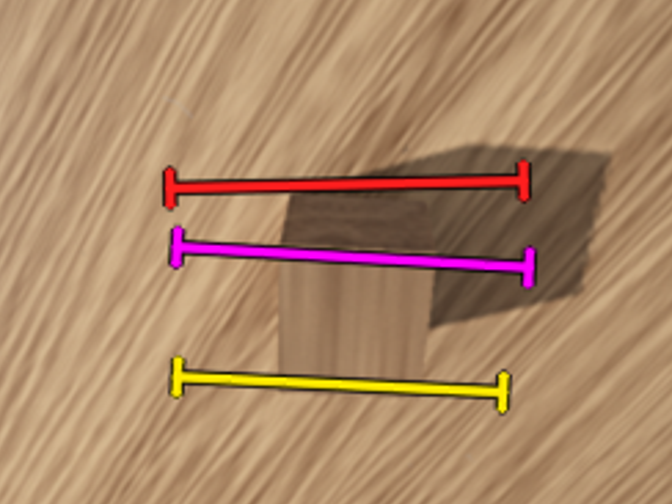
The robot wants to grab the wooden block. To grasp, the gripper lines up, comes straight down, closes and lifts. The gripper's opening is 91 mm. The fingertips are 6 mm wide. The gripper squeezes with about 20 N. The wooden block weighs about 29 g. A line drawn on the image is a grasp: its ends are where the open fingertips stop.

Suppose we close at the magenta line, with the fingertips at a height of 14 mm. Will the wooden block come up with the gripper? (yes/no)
yes
